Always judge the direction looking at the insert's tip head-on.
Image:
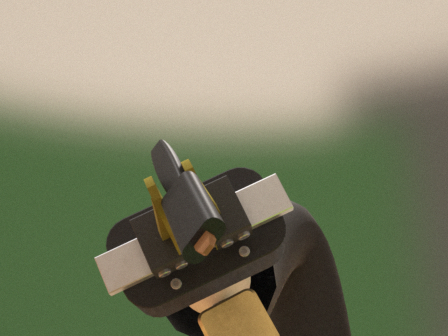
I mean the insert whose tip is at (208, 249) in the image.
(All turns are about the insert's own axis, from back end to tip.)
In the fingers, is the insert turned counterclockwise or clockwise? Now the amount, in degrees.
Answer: counterclockwise, 31 degrees
